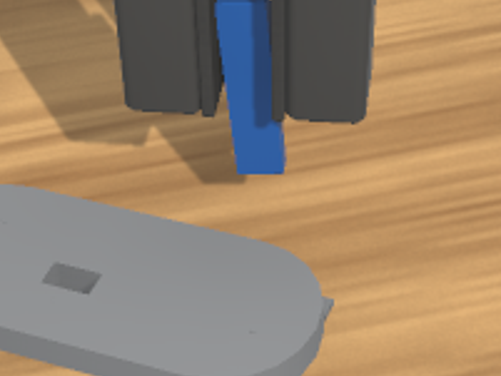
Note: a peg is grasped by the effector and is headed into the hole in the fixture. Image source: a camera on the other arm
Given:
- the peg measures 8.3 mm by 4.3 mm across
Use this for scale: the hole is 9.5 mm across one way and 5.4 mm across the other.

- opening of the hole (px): (71, 278)
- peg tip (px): (262, 168)
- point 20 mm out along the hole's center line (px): (48, 184)
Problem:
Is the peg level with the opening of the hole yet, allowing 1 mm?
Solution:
no
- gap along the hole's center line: 4.9 mm
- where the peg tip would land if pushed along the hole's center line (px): (263, 190)
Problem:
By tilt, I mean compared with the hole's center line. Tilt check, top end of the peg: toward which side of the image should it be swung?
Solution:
Right
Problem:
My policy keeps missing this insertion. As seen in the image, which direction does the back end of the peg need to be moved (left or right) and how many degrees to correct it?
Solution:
Right, 2 degrees
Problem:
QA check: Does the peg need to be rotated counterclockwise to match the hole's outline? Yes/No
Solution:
No
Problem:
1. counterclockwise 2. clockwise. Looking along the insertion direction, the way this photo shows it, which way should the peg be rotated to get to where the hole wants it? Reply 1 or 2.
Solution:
2
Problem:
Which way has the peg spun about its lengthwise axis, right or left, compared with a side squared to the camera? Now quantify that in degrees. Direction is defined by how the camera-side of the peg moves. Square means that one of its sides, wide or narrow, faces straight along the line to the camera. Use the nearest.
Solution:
left, 11°
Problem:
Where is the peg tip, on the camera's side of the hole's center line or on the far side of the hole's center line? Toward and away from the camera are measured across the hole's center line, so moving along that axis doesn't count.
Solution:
far side
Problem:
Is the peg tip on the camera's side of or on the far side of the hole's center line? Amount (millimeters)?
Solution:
far side, 16.1 mm
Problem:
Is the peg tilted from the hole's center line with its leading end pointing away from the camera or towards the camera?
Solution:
towards
